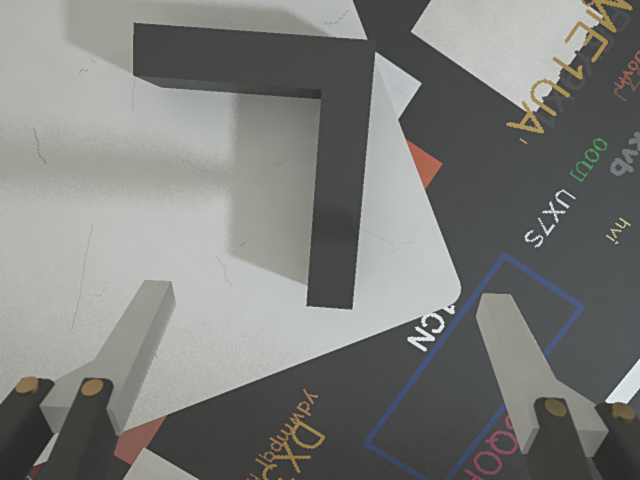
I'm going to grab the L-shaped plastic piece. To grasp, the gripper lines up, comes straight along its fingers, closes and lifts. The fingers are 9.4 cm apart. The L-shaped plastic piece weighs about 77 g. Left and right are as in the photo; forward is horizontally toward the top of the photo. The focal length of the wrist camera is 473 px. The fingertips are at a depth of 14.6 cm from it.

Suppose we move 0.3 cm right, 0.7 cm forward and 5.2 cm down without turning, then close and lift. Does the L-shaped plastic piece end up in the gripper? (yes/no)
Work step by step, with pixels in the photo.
Open fingertips: (220, 243) and (447, 251)
Their height above the table: 1.2 cm
Way in: clear.
The fingers overlap it by 2.1 cm from their tips.
Width at the pads: 1.8 cm
Once gripped, the pads press on it head-on.
Weight: about 77 g
Center of mass: (297, 132)
The pads can hold that.
Answer: yes

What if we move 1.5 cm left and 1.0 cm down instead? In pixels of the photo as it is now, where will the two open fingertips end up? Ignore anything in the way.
(139, 285) and (424, 296)

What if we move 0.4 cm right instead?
(185, 293) and (490, 306)

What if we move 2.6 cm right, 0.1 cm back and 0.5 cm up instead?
(254, 302) and (571, 315)

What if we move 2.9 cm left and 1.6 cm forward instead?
(78, 241) and (386, 253)

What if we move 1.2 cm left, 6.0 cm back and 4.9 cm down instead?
(191, 395) and (408, 404)
